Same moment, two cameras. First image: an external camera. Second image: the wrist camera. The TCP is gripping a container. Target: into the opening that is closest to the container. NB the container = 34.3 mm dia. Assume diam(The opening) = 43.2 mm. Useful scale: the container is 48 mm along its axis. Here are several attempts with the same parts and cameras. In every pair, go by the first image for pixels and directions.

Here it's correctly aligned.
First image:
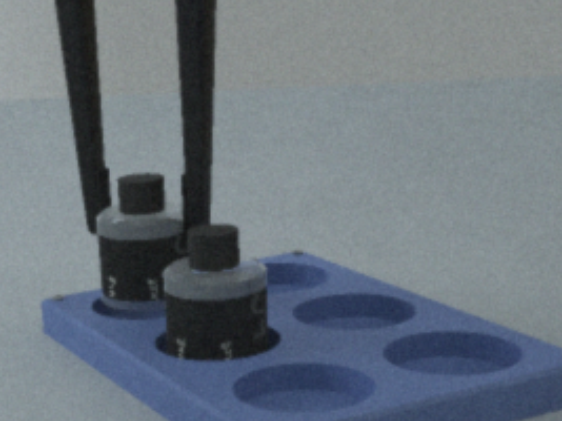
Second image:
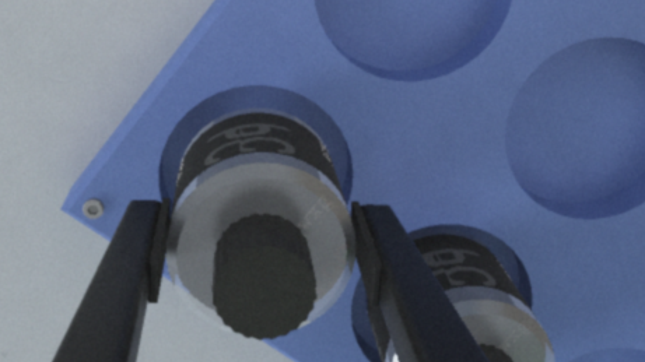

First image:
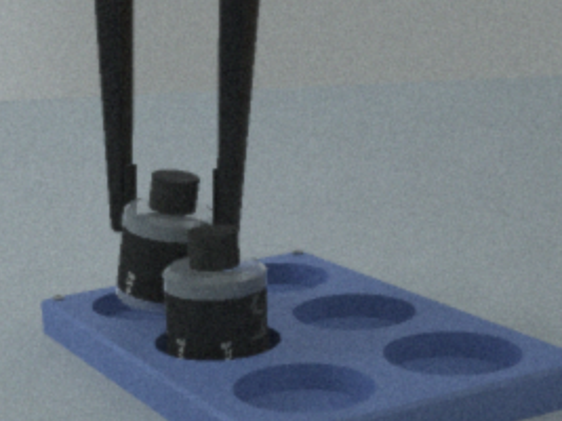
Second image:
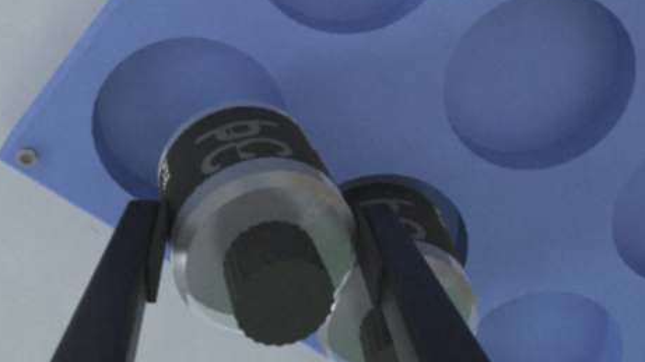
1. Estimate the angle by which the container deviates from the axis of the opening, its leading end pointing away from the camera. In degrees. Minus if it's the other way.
4
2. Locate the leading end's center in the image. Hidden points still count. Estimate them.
[161, 300]
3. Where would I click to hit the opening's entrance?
[148, 302]

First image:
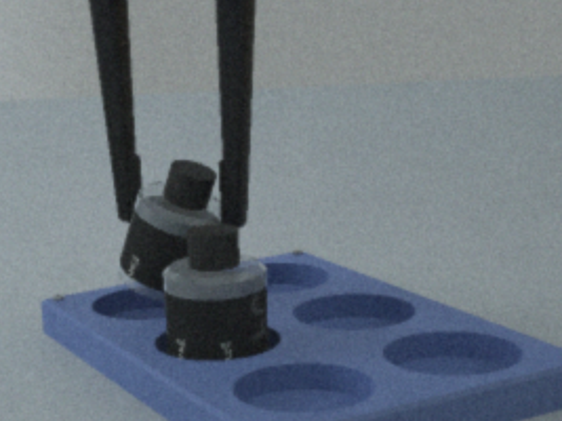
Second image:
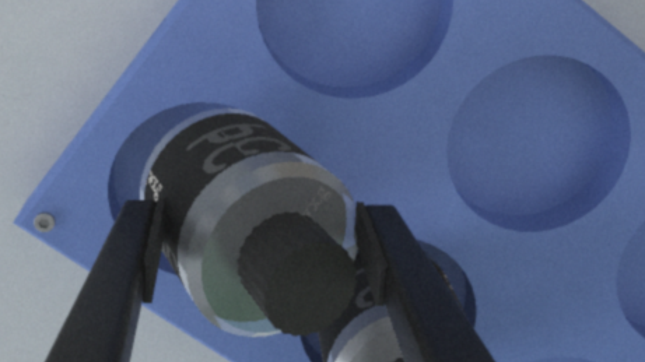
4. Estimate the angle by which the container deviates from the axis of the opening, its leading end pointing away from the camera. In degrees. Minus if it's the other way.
11
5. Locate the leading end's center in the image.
[159, 283]
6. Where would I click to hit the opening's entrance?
[148, 302]

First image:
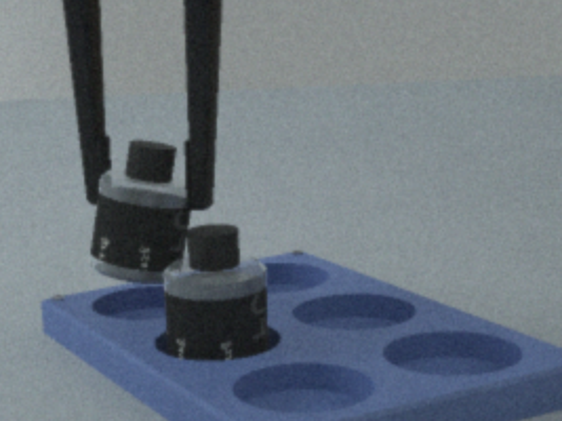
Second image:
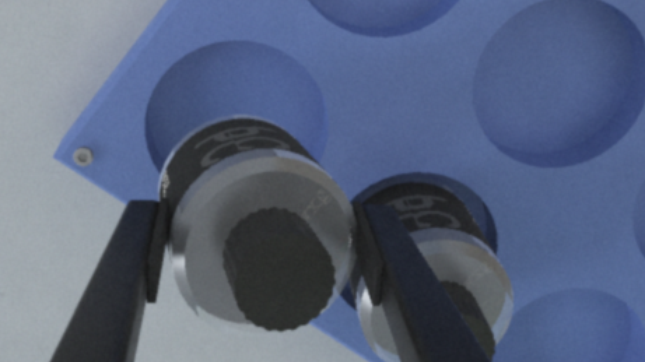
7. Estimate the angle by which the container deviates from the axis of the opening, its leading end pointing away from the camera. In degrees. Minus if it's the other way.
-1
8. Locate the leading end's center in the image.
[134, 272]
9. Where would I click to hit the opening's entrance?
[148, 302]

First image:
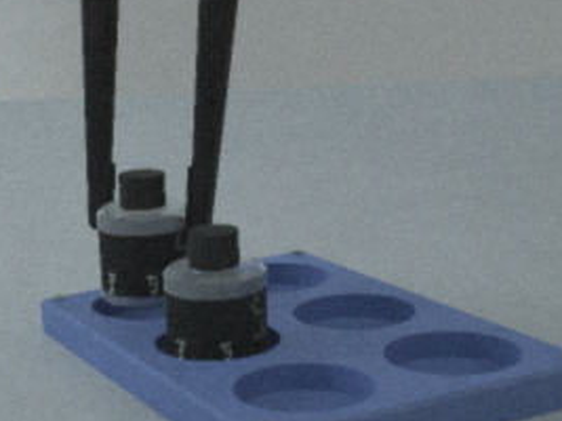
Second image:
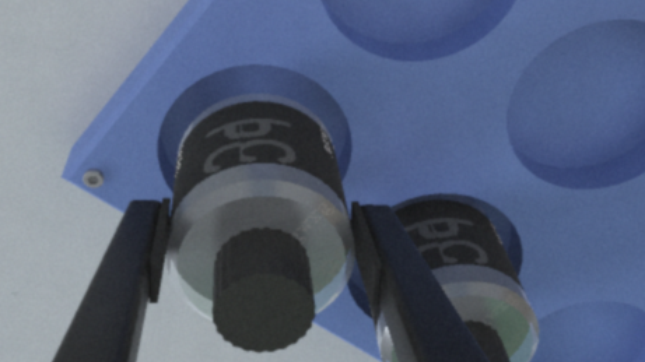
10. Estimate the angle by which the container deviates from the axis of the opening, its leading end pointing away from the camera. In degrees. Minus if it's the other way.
0
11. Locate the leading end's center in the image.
[147, 298]
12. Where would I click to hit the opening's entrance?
[148, 302]
